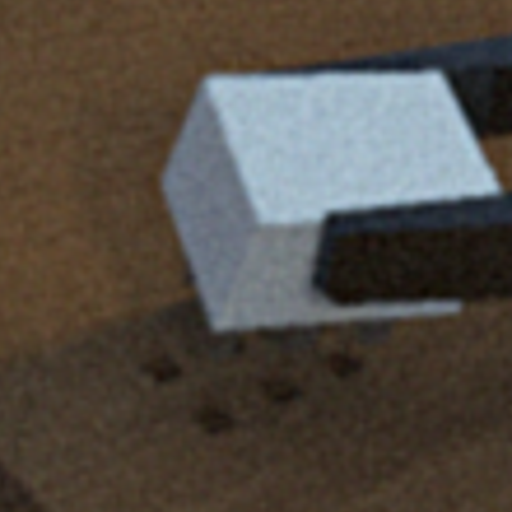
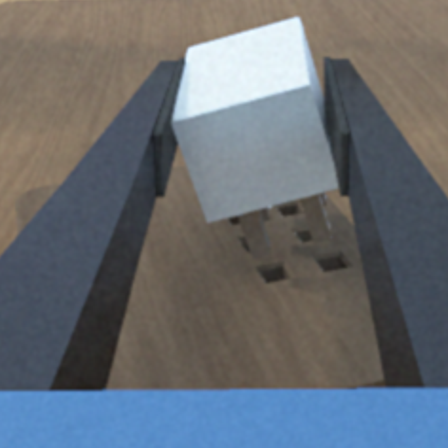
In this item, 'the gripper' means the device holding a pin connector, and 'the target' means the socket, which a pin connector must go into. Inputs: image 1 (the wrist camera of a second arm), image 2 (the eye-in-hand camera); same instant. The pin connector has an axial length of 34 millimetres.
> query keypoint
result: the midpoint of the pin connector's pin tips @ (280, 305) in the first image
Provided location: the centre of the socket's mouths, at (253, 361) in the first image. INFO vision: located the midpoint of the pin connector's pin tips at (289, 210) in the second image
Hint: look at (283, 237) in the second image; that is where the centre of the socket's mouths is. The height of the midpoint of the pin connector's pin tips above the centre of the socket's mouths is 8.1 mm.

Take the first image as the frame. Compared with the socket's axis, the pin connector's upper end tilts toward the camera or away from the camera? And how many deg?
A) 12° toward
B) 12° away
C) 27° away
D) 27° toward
A
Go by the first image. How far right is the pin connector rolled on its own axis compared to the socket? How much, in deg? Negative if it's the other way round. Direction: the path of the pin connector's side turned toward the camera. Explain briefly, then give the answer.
Across its leading end, its midline runs from (192, 312) to (366, 299)
Matched to the socket, that would run from (205, 337) to (351, 275)
So it's rolled about 18° left
=> -18
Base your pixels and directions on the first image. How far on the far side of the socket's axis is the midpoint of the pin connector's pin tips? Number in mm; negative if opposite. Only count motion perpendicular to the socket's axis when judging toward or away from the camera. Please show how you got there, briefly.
The first image: leading end at (280, 305), socket at (253, 361)
The second image: leading end at (289, 210), socket at (283, 237)
Let g be the gap along the axis, d the offset away from the first image's camera, and s the offset to the right in the first image
s ≈ 2.5 mm
In the first image it looks 8.1 mm out along the axis: 0.8 g + 0.6 d = 8.1
In the second image it looks 1.3 mm across the axis (right is positive): 0.89 d - 0.46 s = 1.3
Solving: g = 8.1 mm, d = 2.8 mm
=> 2.8
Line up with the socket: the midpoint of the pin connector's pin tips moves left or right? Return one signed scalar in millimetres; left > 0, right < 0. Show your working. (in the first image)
Leading end at (280, 305), socket at (253, 361)
Gap along the axis ≈ 8.1 mm
Pushed straight in, it lands at (272, 353)
Its miss has a component of 17.5 px right
Scale that way ≈ 6.99 px/mm
Offset = 17.5 / 6.99 = 2.5 mm
=> 2.5
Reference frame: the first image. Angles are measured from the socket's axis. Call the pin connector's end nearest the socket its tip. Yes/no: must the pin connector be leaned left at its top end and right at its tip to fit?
yes
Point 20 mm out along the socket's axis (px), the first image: (273, 242)
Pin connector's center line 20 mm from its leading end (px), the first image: (324, 211)
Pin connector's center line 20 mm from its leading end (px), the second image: (261, 125)
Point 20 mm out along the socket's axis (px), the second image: (283, 150)
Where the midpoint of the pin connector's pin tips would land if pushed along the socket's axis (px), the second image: (289, 246)
